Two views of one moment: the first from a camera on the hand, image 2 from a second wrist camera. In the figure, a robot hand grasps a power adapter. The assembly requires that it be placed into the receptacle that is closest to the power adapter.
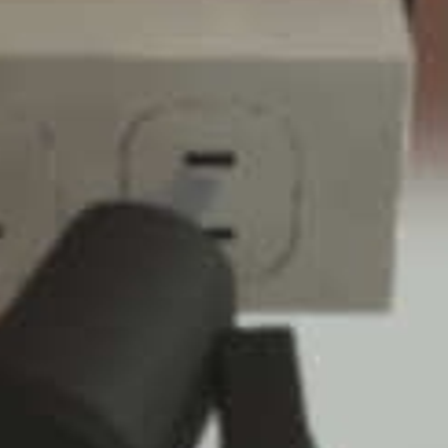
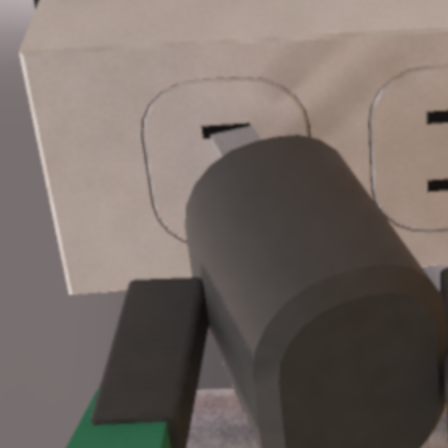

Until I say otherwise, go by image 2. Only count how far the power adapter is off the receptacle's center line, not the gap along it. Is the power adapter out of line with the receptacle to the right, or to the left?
right

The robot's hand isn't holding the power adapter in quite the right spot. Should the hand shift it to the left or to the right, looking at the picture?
It should shift it to the left.

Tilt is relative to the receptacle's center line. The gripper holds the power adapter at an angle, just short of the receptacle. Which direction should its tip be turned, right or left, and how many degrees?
Right, 17 degrees

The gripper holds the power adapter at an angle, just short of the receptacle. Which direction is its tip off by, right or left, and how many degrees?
Left, 17 degrees

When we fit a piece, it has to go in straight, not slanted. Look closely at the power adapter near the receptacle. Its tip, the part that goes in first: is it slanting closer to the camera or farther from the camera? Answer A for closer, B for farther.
B

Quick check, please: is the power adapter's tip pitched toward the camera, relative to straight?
No

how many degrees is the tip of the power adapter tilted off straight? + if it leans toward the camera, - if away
-5°

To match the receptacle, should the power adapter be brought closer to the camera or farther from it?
Farther

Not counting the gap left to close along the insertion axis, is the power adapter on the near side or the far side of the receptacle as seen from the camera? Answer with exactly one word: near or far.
near

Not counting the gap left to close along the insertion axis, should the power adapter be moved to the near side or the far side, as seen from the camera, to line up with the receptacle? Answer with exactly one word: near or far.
far
